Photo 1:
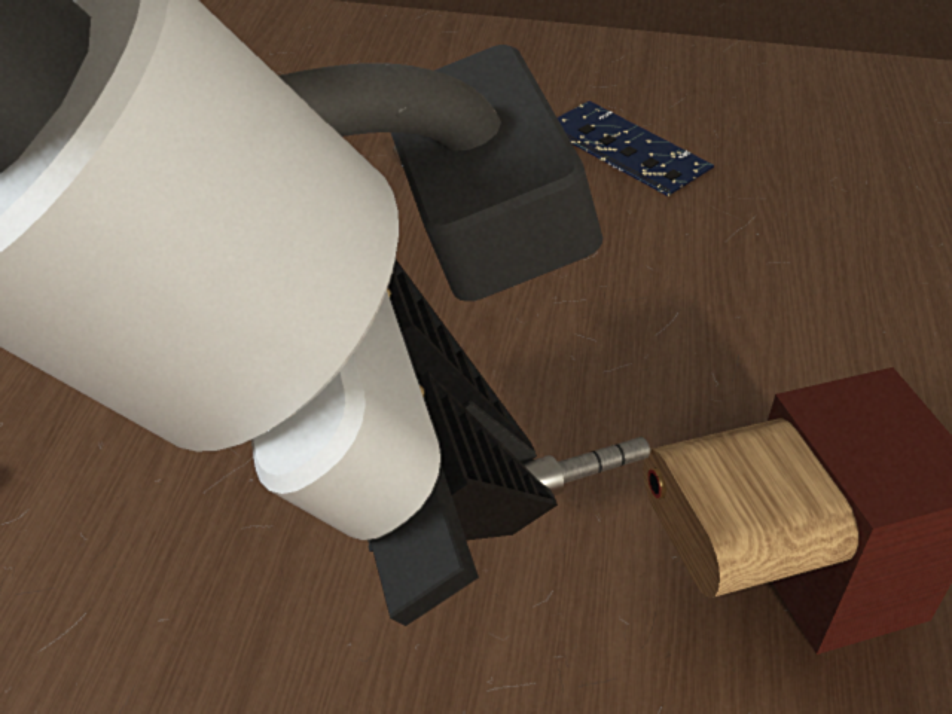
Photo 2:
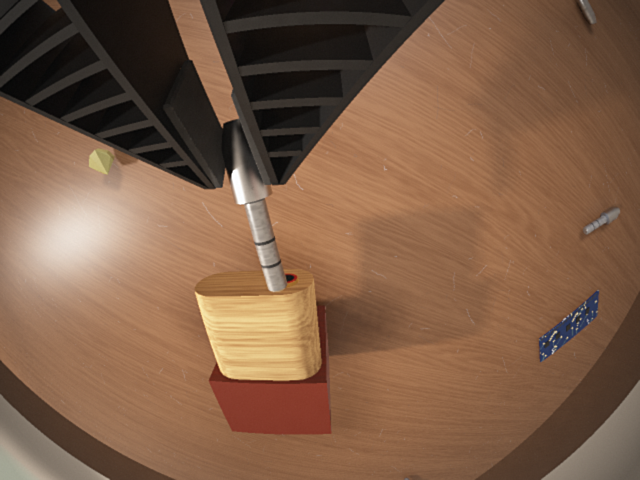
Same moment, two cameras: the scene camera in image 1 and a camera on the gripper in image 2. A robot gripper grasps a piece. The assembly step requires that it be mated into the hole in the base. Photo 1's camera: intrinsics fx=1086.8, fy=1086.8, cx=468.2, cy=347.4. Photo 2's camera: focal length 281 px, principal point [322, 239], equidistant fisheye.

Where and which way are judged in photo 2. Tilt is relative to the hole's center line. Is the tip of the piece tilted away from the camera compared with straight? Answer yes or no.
yes
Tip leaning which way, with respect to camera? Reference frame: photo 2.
Away from the camera.
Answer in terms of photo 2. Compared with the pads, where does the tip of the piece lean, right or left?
right
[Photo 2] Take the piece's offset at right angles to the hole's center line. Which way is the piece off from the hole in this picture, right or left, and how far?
Left, 3.1 mm
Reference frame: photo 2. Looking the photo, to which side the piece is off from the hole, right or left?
Left
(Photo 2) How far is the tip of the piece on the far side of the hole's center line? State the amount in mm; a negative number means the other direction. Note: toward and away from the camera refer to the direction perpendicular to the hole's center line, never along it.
-17.8
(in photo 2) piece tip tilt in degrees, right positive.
7
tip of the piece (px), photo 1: [646, 446]
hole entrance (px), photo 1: [654, 483]
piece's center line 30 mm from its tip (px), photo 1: [554, 474]
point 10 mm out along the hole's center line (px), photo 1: [623, 491]
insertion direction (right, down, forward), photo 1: [0.95, -0.19, 0.24]
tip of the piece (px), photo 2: [278, 288]
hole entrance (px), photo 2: [285, 278]
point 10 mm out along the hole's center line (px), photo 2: [282, 254]
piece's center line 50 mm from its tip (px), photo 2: [237, 128]
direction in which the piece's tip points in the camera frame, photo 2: [0.18, 0.92, 0.36]
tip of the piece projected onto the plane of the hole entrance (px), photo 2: [280, 302]
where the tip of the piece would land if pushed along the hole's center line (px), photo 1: [662, 442]
